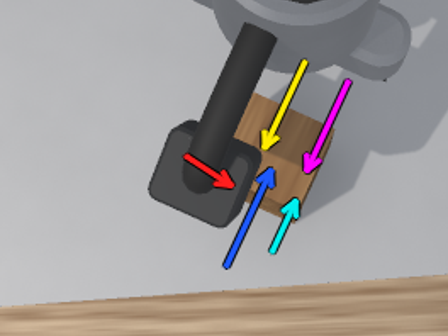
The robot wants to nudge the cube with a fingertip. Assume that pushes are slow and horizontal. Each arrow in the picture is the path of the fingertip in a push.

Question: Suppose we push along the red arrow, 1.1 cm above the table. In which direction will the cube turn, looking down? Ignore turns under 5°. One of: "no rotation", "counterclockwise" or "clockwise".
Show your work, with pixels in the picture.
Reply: The push goes from (186, 156) to (230, 185).
In the picture, it goes mostly right.
The center of mass is at (273, 159).
The push's line passes below the center of mass.
Pushing right, below the center of mass, turns it counterclockwise.
Answer: counterclockwise
